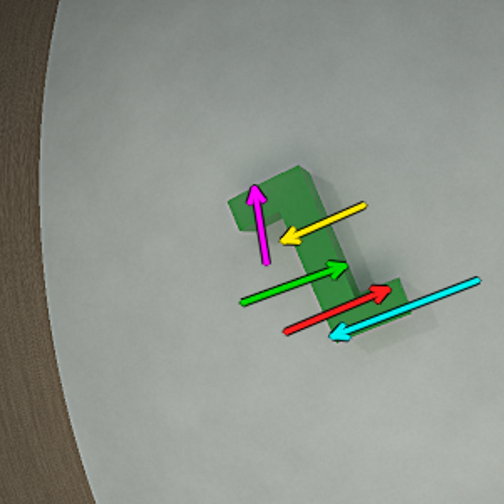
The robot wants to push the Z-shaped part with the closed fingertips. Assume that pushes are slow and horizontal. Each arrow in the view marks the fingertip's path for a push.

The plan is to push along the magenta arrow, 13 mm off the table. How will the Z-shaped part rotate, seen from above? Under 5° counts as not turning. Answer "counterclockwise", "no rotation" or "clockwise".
clockwise

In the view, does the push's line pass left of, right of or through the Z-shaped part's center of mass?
Left of it

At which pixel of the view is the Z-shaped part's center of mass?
[321, 253]

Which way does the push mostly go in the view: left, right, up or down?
up

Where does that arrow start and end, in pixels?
From [266, 263] to [254, 188]
